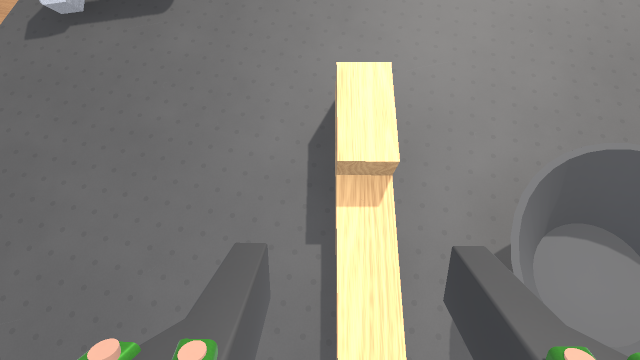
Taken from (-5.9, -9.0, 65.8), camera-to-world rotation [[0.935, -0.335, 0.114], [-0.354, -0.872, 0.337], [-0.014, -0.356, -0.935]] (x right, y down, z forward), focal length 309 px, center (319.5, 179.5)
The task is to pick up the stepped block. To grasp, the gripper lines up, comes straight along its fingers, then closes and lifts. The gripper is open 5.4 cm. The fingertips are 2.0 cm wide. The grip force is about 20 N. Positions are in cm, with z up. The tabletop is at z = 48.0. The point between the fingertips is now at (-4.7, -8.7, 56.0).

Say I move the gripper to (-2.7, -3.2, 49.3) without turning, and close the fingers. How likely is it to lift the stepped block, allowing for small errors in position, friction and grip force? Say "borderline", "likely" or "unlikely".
borderline

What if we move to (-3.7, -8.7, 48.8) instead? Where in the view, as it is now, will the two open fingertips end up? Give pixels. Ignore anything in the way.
(309, 275) and (412, 277)

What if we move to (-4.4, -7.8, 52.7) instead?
(281, 255) and (412, 257)

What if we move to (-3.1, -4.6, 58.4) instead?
(264, 103) and (457, 104)

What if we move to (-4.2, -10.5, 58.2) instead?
(297, 337) and (547, 342)
